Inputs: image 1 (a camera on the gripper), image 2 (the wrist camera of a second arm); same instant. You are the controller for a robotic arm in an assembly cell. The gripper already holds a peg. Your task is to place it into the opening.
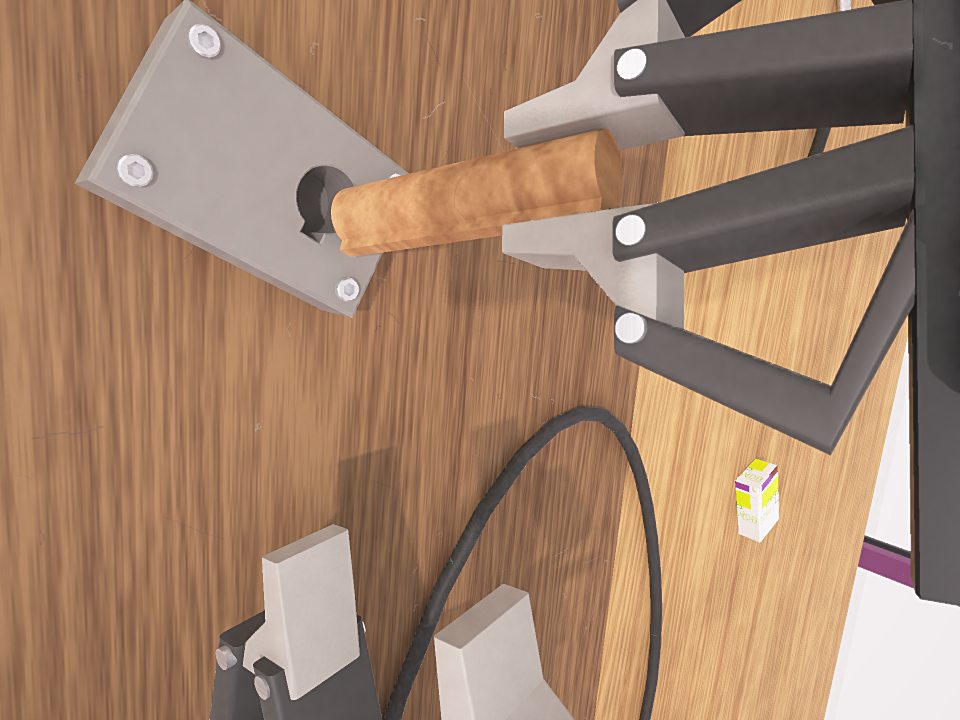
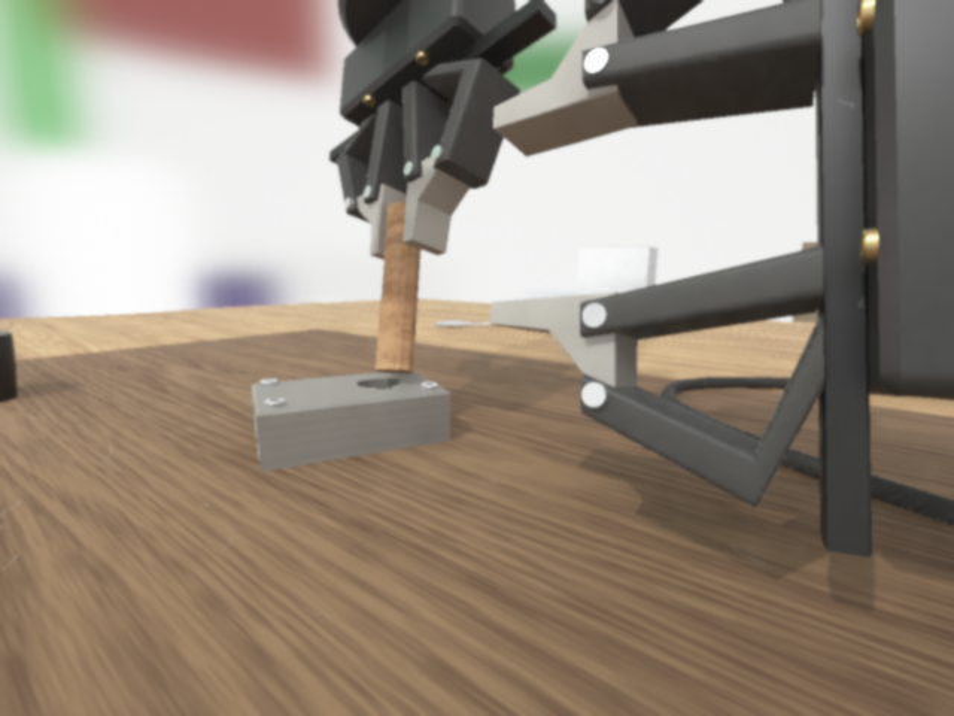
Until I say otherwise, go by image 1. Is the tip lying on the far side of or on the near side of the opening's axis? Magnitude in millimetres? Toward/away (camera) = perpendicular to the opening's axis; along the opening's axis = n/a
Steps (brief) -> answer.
Image 1: tip at (353, 218), opening at (329, 200)
Image 2: tip at (394, 371), opening at (378, 382)
Let g be the gap along the axis, d the offset away from image 1's camera, and s the offset downward in image 1
s ≈ 4.2 mm
In image 1 it looks 5.1 mm out along the axis: 0.44 g + 0.9 d - 0.03 s = 5.1
In image 2 it looks 3.8 mm out along the axis: 0.97 g + 0.17 d - 0.16 s = 3.8
Solving: g = 3.9 mm, d = 3.9 mm
Final answer: far side, 3.9 mm
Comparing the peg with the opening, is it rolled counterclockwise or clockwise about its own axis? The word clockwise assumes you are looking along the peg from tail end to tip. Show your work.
Across its tip, its midline runs from (346, 249) to (360, 188)
Matched to the opening, that would run from (344, 248) to (361, 189)
So it's rolled about 4° counterclockwise
Final answer: counterclockwise
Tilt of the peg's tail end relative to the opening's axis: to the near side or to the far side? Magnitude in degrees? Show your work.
If it were straight, the peg would be seen about 28° from end-on
It's seen about 46° from end-on
Its tail end leans 46 - 28 = 18° to the far side, so its tip points to the near side
Final answer: far side, 18°
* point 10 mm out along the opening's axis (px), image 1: (349, 199)
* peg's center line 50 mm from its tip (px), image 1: (545, 181)
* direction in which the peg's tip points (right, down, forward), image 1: [-0.84, 0.01, 0.54]
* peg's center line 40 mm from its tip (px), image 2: (401, 266)
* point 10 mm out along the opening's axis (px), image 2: (377, 355)
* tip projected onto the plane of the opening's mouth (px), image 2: (394, 381)
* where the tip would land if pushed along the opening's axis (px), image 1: (345, 218)
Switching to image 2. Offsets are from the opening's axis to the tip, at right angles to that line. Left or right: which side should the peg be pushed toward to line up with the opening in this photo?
left
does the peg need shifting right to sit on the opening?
no
